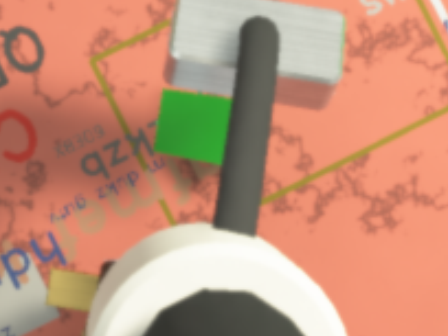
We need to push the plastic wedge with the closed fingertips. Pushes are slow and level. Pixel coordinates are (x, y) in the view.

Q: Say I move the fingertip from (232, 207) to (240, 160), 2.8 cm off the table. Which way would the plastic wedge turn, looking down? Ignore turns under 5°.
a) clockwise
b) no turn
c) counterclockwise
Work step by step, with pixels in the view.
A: In the view, it goes mostly up.
The center of mass is at (211, 128).
The push's line passes right of the center of mass.
Pushing up, right of the center of mass, turns it counterclockwise.
Answer: c
